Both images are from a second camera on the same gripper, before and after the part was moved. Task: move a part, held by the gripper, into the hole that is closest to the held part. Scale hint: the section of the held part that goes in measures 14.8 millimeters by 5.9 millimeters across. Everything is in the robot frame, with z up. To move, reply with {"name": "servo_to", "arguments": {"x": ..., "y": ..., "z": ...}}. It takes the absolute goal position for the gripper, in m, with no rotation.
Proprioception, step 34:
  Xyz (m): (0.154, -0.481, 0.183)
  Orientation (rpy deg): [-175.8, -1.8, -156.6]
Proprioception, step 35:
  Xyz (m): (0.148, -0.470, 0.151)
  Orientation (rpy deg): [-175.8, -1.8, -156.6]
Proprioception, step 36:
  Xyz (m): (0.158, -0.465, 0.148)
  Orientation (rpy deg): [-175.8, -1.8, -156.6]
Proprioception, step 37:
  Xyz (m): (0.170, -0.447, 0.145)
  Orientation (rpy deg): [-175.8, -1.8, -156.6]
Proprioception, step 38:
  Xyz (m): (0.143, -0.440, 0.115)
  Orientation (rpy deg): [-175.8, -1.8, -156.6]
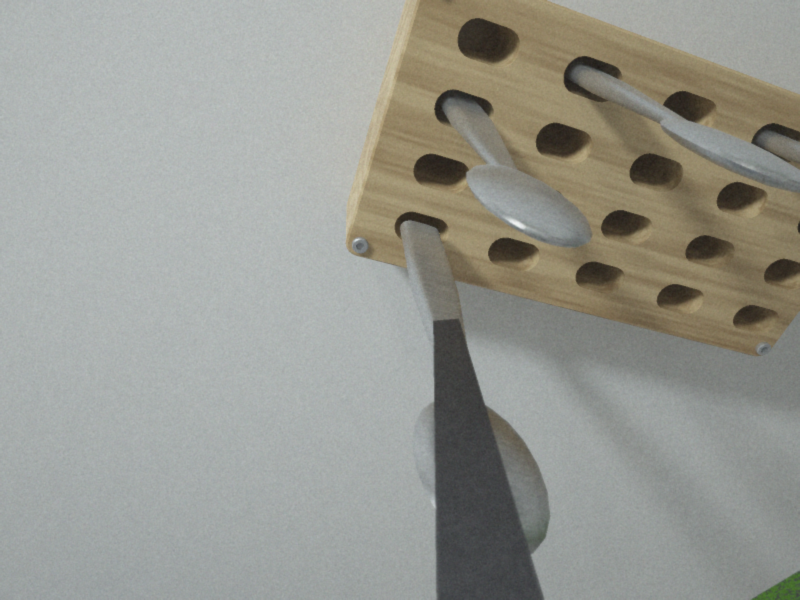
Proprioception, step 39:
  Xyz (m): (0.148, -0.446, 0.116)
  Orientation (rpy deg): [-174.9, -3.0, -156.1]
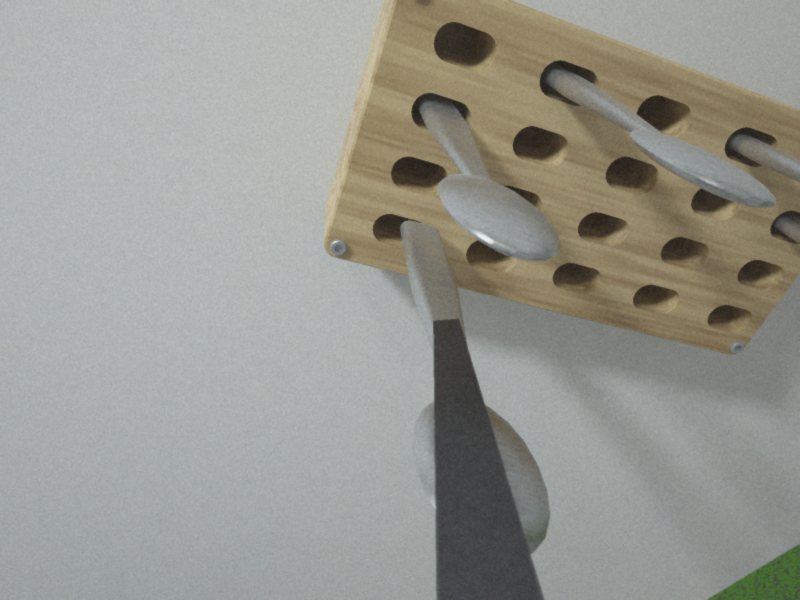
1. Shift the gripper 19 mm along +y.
{"name": "servo_to", "arguments": {"x": 0.148, "y": -0.427, "z": 0.116}}
